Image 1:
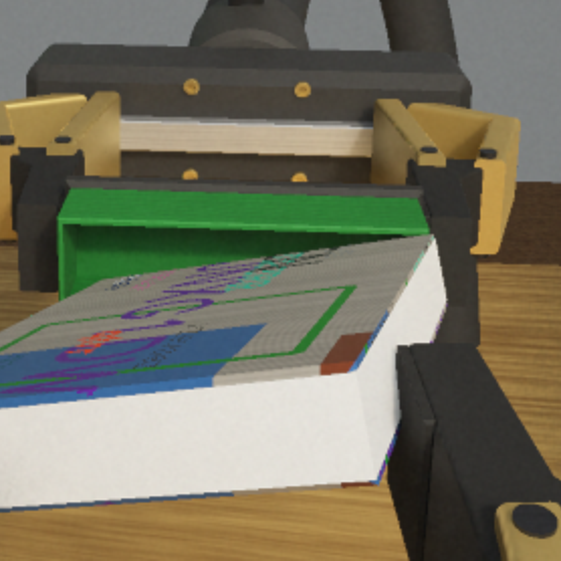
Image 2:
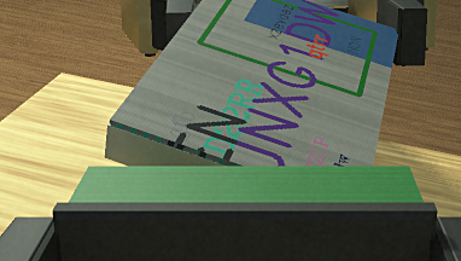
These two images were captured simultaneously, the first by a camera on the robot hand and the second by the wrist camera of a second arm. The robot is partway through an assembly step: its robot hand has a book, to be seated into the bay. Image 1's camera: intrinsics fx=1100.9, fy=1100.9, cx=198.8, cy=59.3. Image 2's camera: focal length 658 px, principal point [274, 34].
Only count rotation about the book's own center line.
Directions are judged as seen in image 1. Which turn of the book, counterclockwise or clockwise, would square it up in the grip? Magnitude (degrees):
clockwise, 11°

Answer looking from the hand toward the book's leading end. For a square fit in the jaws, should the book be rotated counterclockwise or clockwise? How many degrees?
clockwise, 11°

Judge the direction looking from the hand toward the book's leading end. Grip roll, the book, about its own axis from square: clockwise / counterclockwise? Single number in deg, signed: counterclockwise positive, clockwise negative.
+11
